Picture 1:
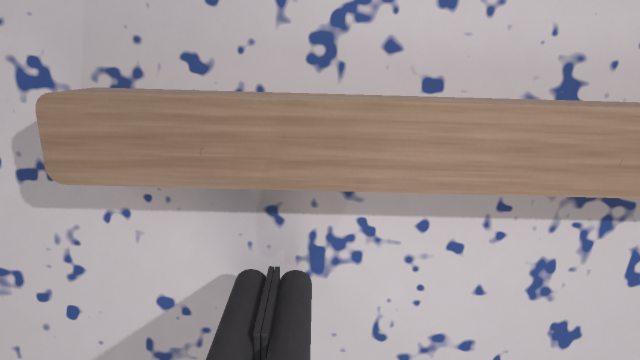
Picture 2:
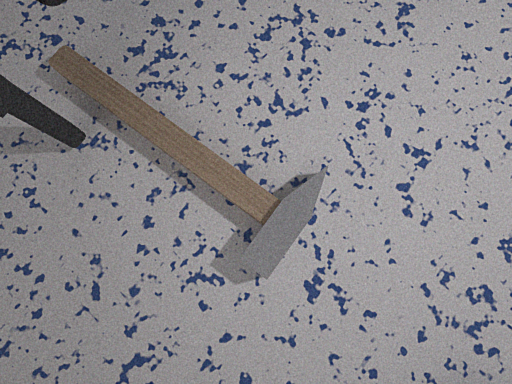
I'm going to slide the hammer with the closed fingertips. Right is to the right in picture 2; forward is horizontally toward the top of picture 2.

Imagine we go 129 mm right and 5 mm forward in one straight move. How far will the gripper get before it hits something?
About 40 mm
